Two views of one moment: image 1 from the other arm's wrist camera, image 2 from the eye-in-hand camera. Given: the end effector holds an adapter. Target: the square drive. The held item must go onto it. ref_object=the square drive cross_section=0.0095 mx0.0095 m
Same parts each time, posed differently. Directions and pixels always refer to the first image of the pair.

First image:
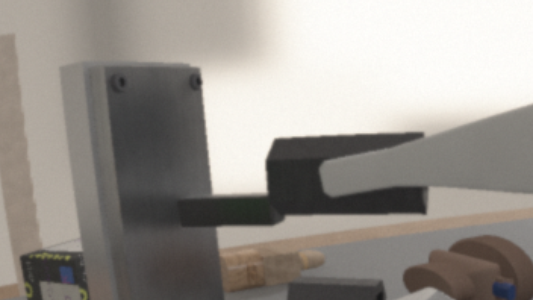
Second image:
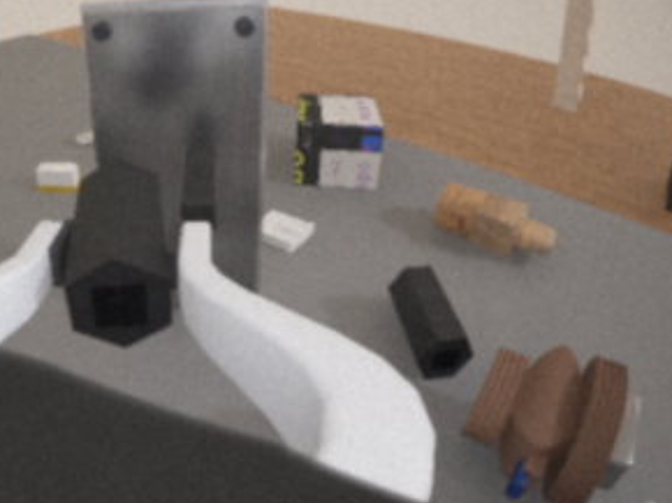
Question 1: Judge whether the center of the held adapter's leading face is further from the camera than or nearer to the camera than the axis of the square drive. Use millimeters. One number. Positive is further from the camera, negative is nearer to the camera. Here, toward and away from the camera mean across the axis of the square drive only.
-20

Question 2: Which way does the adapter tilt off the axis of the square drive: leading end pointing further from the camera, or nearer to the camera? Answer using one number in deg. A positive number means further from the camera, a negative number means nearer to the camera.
-8

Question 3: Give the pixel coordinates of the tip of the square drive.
[279, 208]

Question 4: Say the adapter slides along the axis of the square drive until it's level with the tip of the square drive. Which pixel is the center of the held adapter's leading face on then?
[248, 178]

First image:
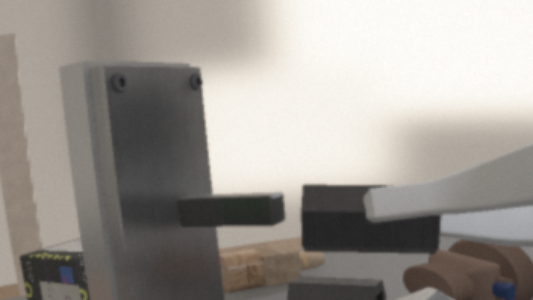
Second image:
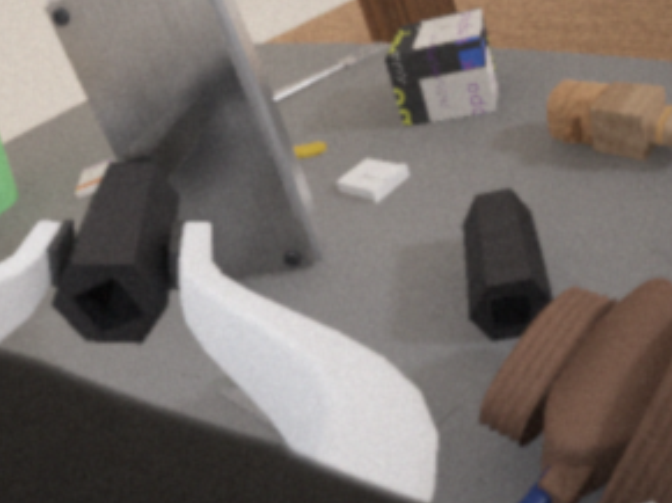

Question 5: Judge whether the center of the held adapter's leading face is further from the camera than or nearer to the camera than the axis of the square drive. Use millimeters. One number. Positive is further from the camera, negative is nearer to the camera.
0

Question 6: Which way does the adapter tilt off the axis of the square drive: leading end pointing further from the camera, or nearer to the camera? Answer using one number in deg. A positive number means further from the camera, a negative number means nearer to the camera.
-19

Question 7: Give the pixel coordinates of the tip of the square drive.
[279, 208]

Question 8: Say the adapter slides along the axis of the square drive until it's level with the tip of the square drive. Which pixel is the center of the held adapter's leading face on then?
[280, 218]

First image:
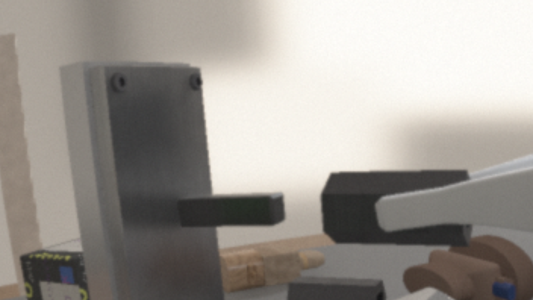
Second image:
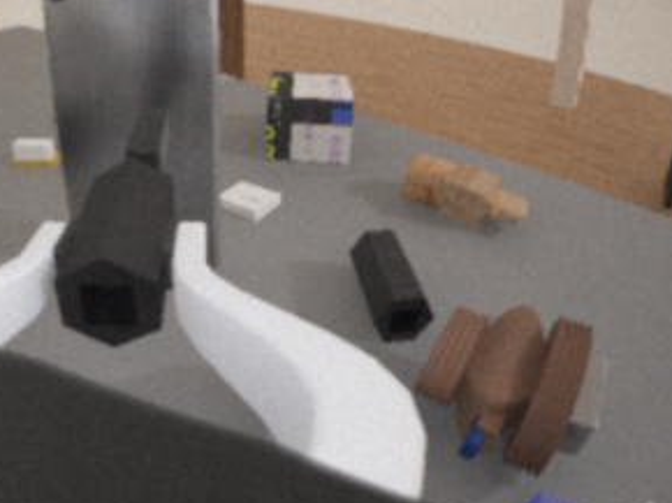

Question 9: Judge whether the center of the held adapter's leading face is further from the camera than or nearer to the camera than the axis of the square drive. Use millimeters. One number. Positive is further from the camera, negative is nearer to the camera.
0

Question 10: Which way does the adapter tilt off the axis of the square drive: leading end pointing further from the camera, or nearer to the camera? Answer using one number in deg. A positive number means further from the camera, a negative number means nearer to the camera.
0

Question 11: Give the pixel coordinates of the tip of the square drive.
[279, 208]

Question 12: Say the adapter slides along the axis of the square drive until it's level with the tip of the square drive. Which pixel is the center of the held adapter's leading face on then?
[279, 208]
